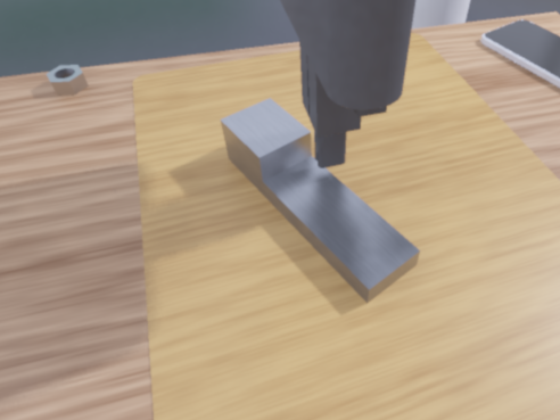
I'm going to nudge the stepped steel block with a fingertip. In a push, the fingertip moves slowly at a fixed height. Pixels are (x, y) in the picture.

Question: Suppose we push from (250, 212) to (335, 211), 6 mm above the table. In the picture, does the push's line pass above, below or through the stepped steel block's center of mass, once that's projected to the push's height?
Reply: Below it

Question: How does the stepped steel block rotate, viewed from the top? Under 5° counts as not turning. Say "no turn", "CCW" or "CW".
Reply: CCW
